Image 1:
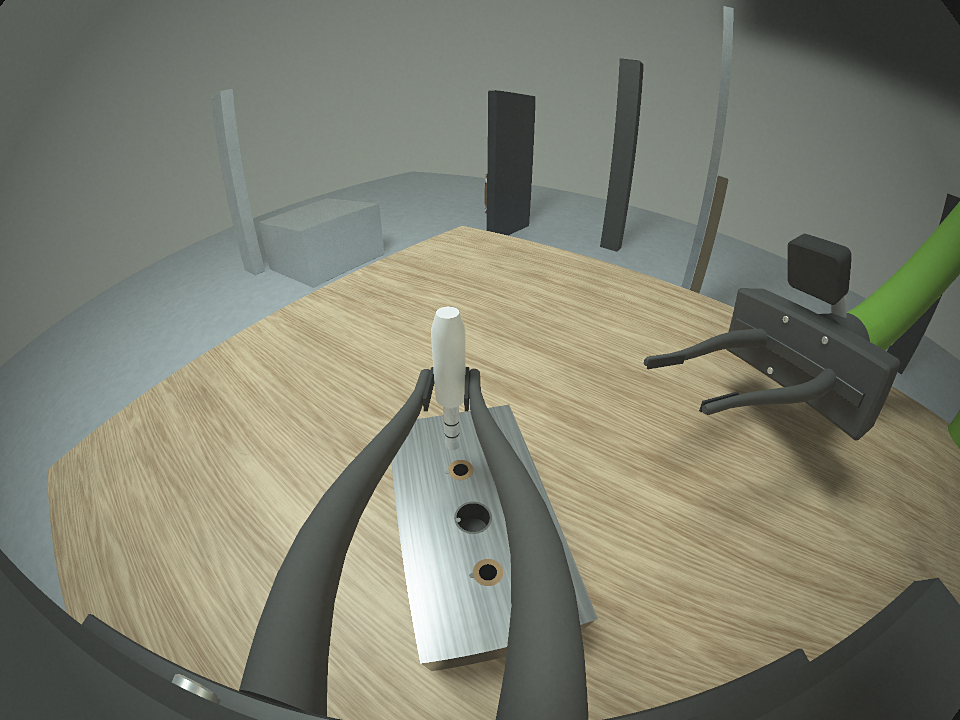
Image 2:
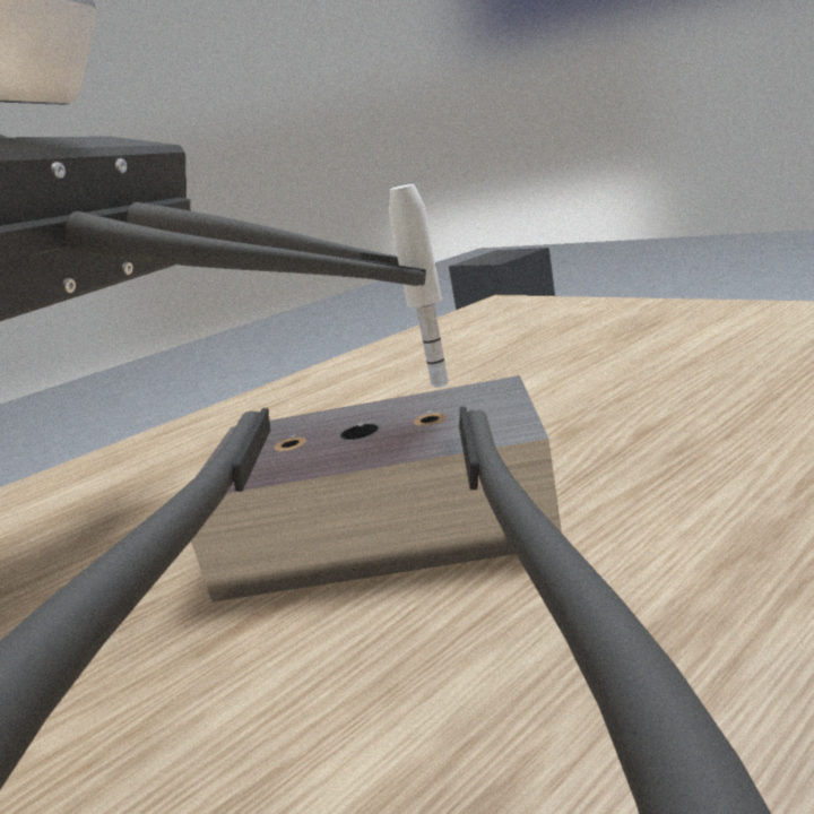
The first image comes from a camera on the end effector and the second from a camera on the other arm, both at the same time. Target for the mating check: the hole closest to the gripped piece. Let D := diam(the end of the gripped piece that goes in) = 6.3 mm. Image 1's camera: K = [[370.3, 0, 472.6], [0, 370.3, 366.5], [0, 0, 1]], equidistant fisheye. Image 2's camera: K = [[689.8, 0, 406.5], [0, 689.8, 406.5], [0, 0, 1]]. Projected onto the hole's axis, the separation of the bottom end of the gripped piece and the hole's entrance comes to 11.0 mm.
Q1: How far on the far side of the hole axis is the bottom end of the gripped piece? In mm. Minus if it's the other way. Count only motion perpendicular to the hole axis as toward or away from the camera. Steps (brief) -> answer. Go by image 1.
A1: Image 1: bottom at [452, 446], hole at [460, 469]
Image 2: bottom at [440, 385], hole at [429, 419]
Let g be the gap along the axis, d the offset away from image 1's camera, and s the offset to the right in image 1
s ≈ -3.1 mm
In image 1 it looks 10.8 mm out along the axis: 0.58 g + 0.81 d + 0.01 s = 10.8
In image 2 it looks 10.9 mm out along the axis: 0.94 g - 0.07 d - 0.34 s = 10.9
Solving: g = 10.9 mm, d = 5.6 mm
Answer: 5.6

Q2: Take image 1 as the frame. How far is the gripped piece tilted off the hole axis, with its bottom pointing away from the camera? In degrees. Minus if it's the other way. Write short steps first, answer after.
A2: If it were straight, the gripped piece would be seen about 39° from end-on
It's seen about 39° from end-on
Its back end leans 39 - 39 = 0°
Answer: 0
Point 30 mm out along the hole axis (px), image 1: [459, 426]
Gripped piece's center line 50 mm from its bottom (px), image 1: [449, 356]
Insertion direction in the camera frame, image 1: [0.00, 0.78, 0.62]
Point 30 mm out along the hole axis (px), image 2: [413, 338]
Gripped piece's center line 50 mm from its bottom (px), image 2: [413, 242]
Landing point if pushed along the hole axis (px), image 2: [445, 414]
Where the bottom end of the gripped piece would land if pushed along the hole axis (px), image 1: [453, 460]

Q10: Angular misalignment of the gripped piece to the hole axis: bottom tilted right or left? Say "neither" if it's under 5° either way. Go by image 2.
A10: neither
